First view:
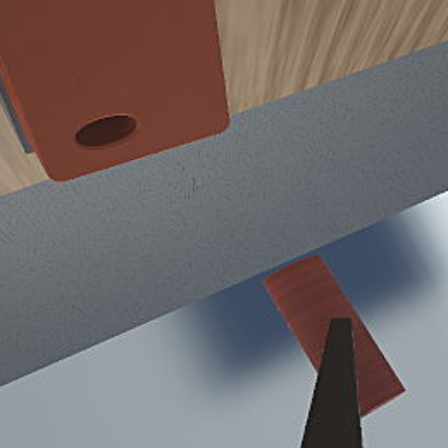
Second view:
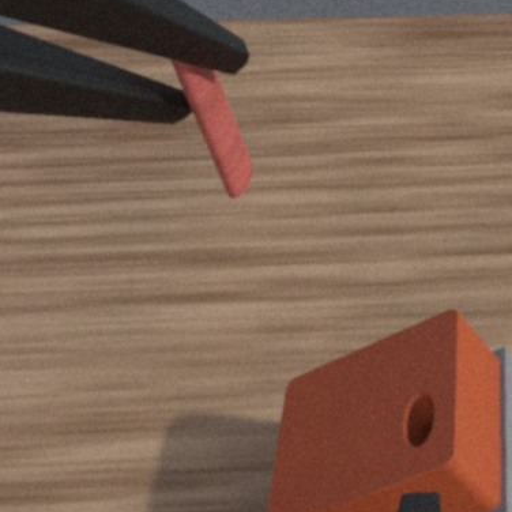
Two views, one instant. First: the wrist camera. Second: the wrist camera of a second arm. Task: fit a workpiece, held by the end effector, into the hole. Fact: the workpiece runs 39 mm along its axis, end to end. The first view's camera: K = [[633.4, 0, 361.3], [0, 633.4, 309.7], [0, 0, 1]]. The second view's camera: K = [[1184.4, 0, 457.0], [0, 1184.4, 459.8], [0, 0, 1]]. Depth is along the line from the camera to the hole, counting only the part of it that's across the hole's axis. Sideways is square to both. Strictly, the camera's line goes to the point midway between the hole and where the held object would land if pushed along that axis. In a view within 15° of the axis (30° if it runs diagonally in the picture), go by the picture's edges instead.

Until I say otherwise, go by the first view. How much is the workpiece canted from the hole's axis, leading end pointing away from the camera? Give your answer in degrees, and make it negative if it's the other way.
-19
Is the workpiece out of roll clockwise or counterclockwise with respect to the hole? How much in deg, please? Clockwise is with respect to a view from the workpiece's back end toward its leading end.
0 degrees
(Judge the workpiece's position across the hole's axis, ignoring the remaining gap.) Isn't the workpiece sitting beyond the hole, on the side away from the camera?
Yes
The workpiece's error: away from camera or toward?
Away from the camera.
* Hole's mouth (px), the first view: (107, 132)
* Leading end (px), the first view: (292, 268)
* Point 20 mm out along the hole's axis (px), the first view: (132, 167)
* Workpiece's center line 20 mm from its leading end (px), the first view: (334, 338)
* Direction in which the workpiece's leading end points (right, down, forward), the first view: [-0.52, -0.82, 0.23]
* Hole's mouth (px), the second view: (418, 419)
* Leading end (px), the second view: (239, 177)
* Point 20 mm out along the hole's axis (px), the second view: (377, 375)
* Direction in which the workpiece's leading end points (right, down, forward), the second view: [0.20, 0.64, 0.75]
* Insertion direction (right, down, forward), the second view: [0.53, 0.54, 0.65]
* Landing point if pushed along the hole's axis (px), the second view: (419, 372)
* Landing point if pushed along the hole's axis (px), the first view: (164, 114)
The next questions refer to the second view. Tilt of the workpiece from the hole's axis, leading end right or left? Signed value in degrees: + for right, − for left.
-18
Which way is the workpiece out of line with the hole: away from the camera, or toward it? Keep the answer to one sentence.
It is out of line away from the camera.
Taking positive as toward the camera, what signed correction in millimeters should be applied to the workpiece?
+15.2 mm
